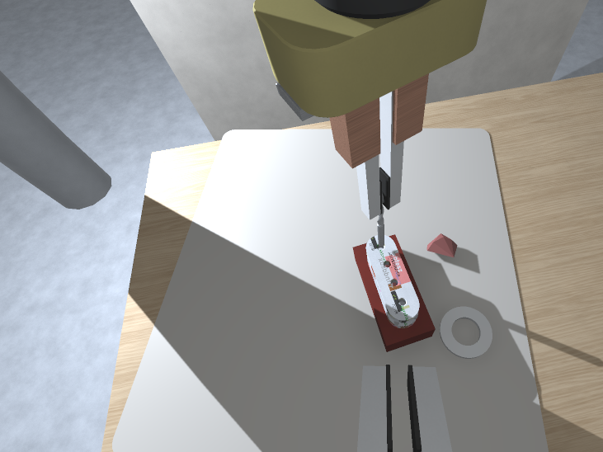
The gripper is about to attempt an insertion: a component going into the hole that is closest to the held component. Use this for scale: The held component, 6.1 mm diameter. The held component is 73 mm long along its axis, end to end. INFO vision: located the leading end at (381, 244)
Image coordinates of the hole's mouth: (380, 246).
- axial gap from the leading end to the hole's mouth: 6.4 mm
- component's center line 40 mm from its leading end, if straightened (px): (380, 221)
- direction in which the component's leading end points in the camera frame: [0.04, 0.53, 0.84]
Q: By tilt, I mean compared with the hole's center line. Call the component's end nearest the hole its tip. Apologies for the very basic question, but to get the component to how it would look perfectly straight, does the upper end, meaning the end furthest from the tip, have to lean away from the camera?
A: No
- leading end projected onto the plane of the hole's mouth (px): (381, 247)
